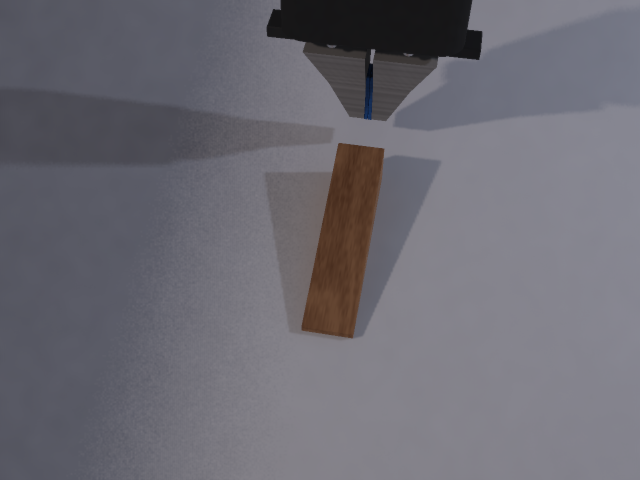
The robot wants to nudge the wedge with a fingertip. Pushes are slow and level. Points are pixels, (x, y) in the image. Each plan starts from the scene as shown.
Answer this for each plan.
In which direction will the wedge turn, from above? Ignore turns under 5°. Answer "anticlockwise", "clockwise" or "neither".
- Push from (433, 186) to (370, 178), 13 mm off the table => anticlockwise
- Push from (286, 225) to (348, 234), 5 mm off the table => anticlockwise
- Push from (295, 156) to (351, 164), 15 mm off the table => clockwise
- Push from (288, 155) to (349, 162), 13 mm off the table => clockwise
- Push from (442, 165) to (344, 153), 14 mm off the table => anticlockwise
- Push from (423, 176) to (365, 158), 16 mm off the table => anticlockwise
